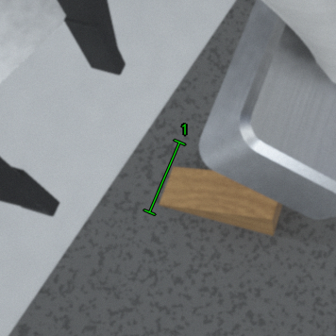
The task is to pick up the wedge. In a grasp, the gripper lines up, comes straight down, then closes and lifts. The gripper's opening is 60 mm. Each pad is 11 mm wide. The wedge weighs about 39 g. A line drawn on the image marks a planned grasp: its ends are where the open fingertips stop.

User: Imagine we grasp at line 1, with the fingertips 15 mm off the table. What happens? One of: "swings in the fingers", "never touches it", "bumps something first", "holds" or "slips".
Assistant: never touches it
